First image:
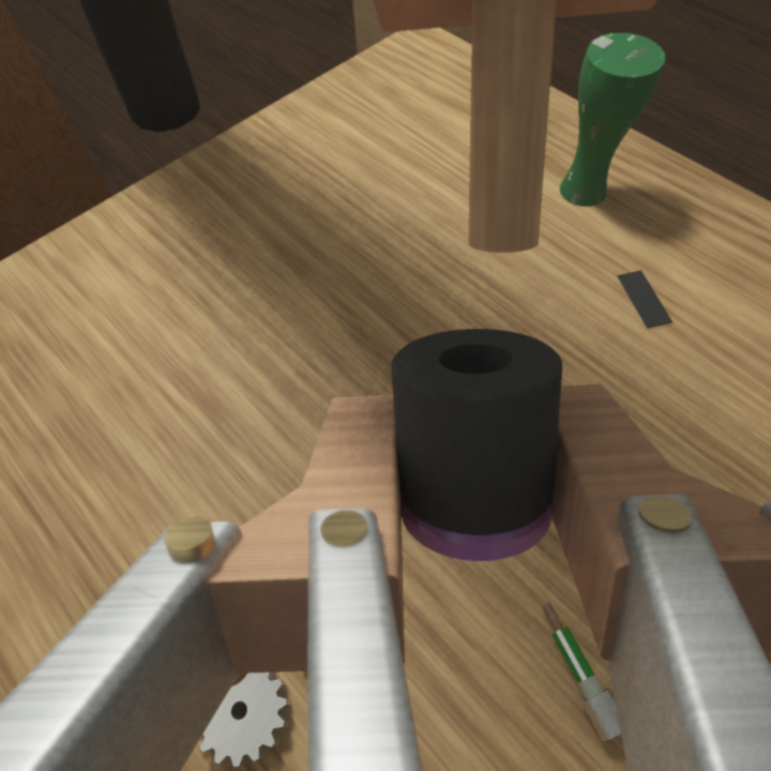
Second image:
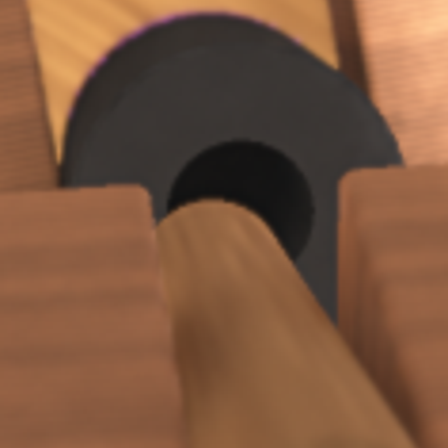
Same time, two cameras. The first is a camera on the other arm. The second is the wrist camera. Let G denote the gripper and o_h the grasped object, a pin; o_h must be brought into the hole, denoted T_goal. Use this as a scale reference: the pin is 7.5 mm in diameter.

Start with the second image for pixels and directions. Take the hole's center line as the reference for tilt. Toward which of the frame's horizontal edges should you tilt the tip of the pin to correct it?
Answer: Toward the top edge

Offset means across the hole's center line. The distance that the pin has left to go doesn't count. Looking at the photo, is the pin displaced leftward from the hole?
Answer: Yes

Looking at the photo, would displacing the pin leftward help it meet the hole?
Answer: No
